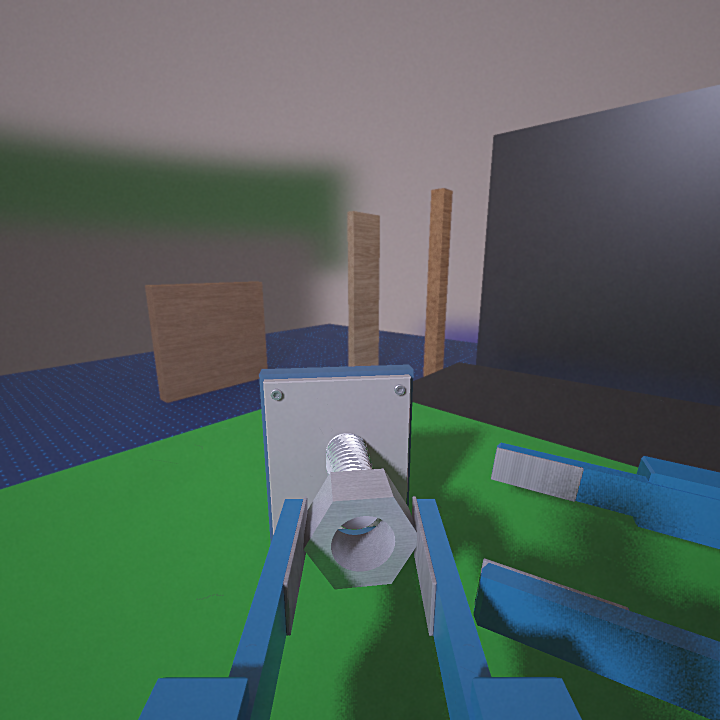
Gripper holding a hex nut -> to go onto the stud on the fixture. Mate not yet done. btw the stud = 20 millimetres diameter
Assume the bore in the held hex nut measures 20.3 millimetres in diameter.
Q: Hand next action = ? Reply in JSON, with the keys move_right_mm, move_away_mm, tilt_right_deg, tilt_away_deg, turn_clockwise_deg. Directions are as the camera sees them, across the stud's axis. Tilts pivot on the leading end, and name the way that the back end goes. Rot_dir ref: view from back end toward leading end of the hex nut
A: {"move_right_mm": 0.0, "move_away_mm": 0.0, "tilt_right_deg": 0, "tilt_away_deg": 0, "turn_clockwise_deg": 0}

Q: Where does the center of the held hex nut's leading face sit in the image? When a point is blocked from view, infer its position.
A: (357, 510)

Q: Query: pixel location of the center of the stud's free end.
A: (356, 507)

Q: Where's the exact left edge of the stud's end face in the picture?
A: (331, 513)

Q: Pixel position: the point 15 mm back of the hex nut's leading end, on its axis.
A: (362, 539)

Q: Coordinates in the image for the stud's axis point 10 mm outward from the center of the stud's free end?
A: (359, 526)

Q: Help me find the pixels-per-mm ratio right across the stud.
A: 2.8

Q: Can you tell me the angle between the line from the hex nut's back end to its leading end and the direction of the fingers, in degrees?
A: 7°

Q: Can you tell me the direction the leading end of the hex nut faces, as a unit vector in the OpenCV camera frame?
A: [-0.12, -0.24, 0.96]

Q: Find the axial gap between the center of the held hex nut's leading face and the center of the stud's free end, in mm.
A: 1 mm

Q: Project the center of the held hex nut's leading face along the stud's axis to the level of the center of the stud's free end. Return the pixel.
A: (356, 507)
